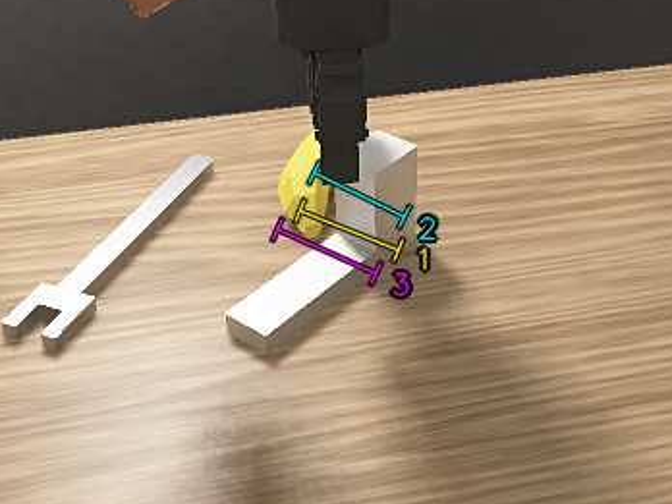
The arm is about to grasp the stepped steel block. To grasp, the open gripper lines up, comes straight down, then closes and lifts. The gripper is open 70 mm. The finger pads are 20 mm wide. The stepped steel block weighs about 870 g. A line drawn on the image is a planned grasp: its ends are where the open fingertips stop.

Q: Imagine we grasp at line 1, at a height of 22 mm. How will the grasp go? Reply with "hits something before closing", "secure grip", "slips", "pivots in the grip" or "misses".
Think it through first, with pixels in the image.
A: Open fingertips: (299, 210) and (398, 250)
Way in: clear.
The fingers overlap it by 43 mm from their tips.
Width at the pads: 29 mm
Once gripped, the pads press on it head-on.
Weight: about 870 g
Center of mass: (353, 227), 3 mm horizontally from the middle of where it's gripped
The pads can hold that.
Answer: secure grip
